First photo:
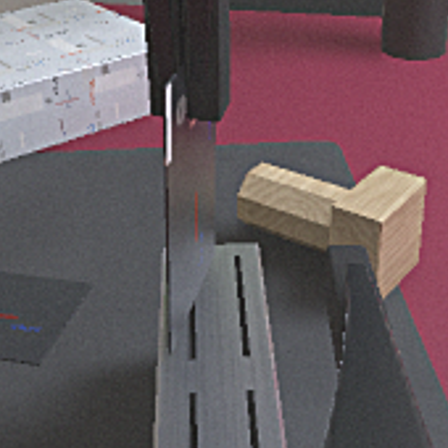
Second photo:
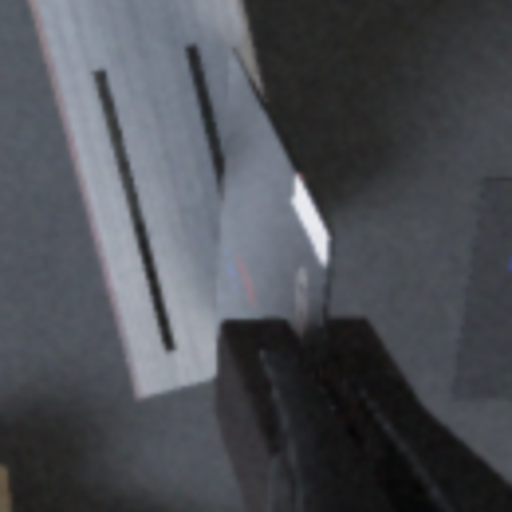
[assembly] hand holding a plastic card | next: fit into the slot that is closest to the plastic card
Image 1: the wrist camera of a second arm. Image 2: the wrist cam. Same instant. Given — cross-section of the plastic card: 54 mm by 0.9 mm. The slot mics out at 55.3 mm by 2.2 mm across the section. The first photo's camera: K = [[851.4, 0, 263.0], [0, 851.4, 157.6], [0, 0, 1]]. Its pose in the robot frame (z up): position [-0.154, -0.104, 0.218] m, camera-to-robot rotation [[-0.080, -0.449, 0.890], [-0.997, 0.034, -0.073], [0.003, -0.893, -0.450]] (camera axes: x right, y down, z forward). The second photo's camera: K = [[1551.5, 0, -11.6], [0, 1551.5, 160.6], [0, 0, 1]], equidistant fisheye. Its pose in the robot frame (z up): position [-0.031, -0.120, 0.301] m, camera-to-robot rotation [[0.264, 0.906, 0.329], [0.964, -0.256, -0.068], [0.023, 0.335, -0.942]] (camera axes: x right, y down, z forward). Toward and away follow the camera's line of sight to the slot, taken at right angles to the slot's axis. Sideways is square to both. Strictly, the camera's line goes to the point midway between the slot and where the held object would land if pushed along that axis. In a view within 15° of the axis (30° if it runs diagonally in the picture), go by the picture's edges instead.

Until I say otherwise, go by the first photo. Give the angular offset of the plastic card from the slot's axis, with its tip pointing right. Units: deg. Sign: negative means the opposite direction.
-2
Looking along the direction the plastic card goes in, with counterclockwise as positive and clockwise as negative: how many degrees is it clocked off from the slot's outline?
-15°
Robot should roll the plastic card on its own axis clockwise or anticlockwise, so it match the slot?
anticlockwise
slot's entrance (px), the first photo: [191, 304]
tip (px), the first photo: [193, 300]
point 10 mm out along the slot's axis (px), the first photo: [190, 279]
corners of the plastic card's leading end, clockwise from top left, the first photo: [210, 257], [213, 257], [172, 351], [169, 351]
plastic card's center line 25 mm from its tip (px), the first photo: [192, 236]
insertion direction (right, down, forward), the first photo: [0.00, 0.89, 0.45]
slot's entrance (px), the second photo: [225, 192]
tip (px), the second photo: [224, 195]
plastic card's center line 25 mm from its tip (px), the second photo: [245, 250]
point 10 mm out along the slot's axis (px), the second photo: [235, 213]
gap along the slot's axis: 1 mm
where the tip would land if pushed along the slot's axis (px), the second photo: [223, 192]
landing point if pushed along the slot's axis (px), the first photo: [193, 304]
